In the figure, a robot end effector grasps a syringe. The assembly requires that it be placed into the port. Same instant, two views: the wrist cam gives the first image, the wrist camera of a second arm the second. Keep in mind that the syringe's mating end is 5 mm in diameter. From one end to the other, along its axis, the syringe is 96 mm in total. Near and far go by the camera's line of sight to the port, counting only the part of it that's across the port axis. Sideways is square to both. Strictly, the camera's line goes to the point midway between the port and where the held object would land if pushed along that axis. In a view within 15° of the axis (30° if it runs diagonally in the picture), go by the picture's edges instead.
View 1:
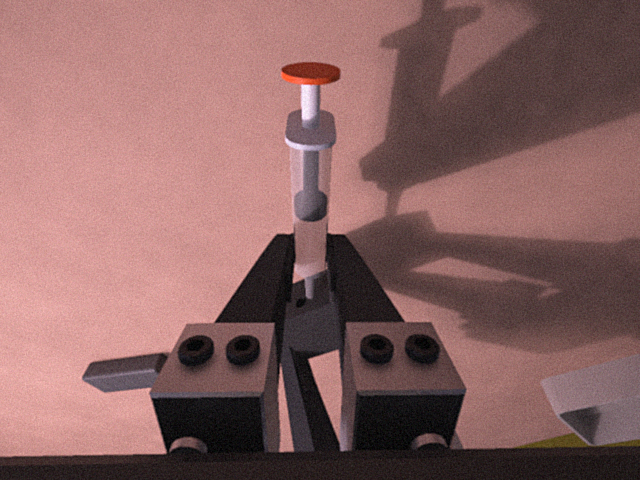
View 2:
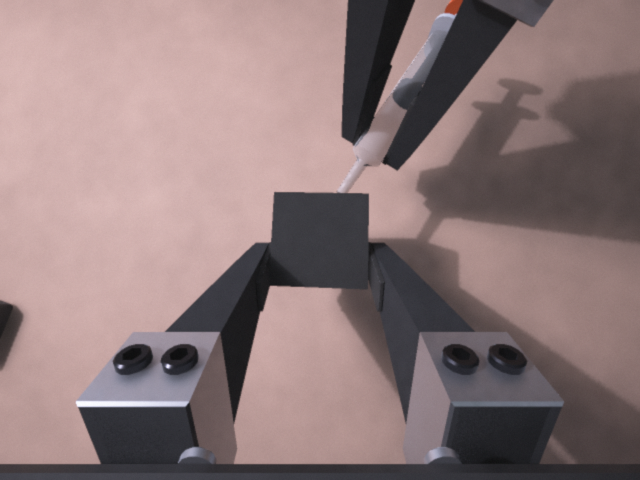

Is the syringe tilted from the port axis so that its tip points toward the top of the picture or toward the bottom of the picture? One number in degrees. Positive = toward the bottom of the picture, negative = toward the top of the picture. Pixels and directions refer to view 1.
25.5

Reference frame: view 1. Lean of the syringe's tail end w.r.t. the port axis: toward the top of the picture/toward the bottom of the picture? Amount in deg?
Up, 25.5°

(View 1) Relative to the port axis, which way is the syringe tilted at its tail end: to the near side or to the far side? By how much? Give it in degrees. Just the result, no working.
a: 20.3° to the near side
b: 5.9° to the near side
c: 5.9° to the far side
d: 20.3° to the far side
a

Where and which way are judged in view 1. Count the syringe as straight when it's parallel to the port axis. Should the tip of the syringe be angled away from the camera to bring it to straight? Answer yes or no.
no

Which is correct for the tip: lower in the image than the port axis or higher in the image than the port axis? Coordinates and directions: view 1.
Higher

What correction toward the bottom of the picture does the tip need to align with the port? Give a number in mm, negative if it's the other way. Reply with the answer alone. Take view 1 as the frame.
5

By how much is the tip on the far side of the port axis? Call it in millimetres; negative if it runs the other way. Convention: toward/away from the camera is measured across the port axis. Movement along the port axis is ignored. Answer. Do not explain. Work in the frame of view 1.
-3
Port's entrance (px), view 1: [300, 302]
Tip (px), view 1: [310, 295]
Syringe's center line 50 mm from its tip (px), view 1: [310, 209]
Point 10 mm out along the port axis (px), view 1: [288, 290]
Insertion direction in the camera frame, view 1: [0.51, 0.63, 0.58]
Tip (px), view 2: [340, 194]
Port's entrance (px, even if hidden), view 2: [324, 197]
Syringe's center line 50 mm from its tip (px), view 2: [406, 98]
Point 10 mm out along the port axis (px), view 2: [325, 174]
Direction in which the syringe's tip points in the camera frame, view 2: [-0.56, 0.82, -0.08]
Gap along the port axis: 2 mm
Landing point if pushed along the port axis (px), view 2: [340, 198]
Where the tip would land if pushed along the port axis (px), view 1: [312, 297]

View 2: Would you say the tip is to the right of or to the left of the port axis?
Right

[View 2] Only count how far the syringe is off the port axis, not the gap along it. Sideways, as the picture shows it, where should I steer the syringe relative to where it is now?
Further left
